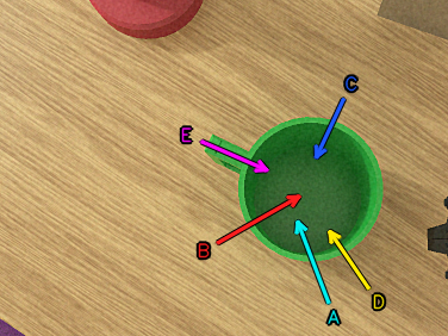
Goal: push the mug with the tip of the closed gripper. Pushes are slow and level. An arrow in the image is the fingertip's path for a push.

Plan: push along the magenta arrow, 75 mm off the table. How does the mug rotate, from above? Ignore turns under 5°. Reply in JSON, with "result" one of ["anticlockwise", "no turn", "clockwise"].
{"result": "no turn"}

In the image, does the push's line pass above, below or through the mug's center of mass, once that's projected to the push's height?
Through it

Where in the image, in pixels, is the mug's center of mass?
[301, 192]

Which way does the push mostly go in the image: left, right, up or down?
right

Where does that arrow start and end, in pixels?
From [202, 141] to [266, 169]
